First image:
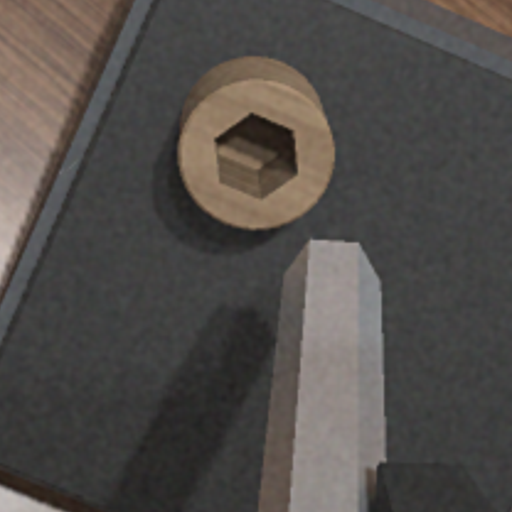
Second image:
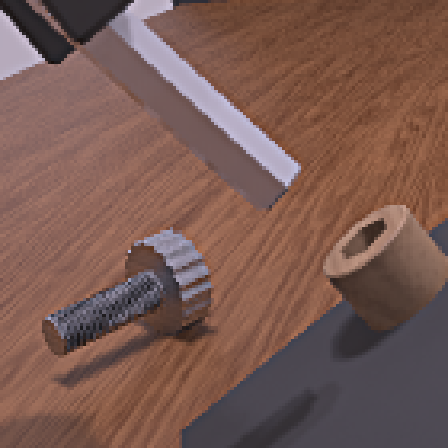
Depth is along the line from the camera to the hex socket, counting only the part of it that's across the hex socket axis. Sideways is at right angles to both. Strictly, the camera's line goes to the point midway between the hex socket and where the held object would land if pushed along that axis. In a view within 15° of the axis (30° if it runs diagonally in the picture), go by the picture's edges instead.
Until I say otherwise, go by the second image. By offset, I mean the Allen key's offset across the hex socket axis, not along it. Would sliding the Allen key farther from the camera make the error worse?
No

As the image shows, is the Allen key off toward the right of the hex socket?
No

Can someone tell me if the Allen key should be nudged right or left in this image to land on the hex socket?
It should be nudged right.

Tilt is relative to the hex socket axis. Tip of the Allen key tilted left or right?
Right

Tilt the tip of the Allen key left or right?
Left
